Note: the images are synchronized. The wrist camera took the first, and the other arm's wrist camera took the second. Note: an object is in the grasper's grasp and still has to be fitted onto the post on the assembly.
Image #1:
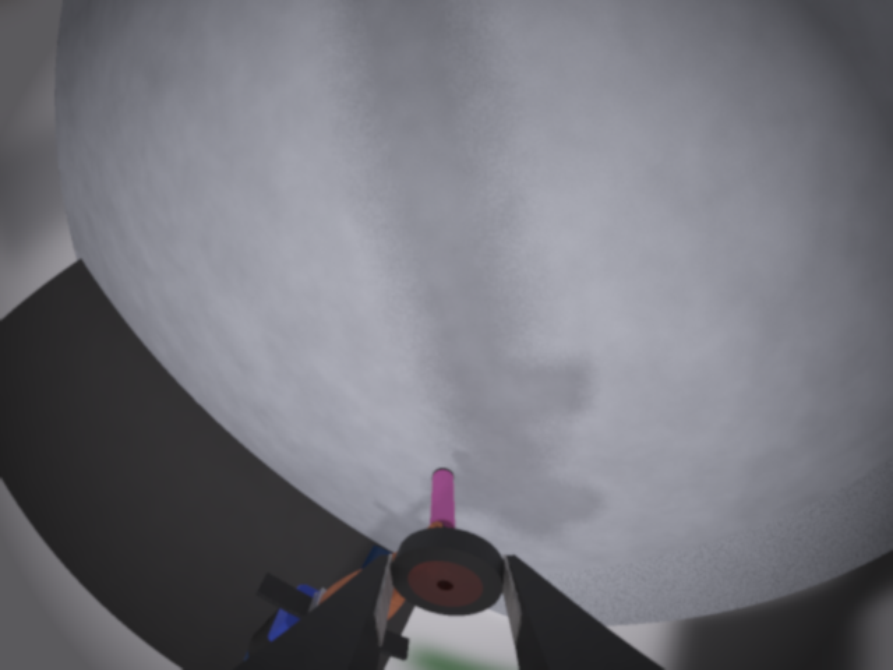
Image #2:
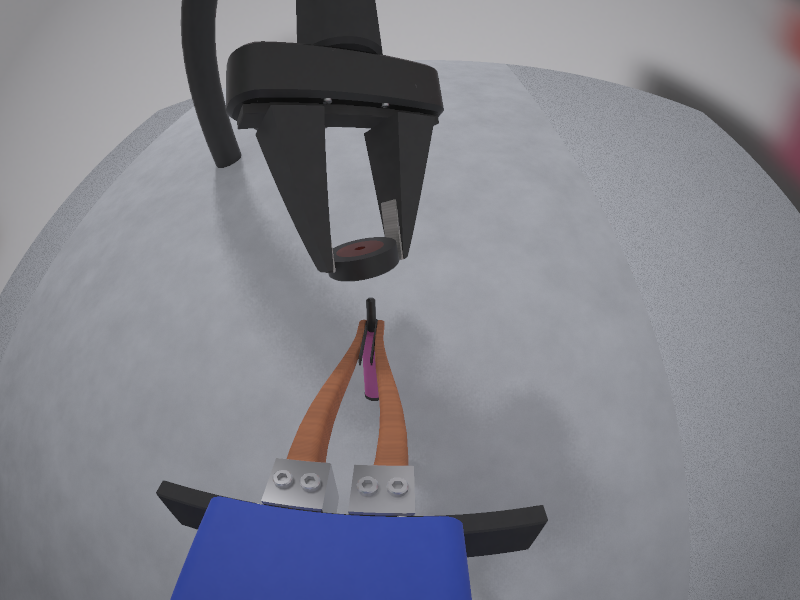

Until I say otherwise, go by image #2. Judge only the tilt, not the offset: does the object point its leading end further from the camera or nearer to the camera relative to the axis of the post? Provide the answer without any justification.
further
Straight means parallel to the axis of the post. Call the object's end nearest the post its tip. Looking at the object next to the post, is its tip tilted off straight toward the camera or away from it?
Its tip is tilted off away from the camera.
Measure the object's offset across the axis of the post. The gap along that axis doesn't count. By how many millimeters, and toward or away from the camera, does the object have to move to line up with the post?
12.0 mm toward the camera.
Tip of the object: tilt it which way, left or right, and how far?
10° to the left
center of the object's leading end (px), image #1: (450, 564)
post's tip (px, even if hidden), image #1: (442, 558)
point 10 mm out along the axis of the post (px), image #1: (442, 575)
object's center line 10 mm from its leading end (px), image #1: (445, 583)
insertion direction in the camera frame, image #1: [0.00, -0.20, 0.98]
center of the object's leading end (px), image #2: (363, 267)
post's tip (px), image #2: (370, 298)
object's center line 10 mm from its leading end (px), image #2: (360, 250)
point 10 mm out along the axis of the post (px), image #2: (370, 280)
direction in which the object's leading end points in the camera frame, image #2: [0.16, 0.89, 0.43]
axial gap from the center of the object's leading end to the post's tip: 1.41 cm
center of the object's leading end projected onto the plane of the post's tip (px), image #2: (364, 290)
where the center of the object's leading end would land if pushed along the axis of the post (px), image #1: (449, 539)
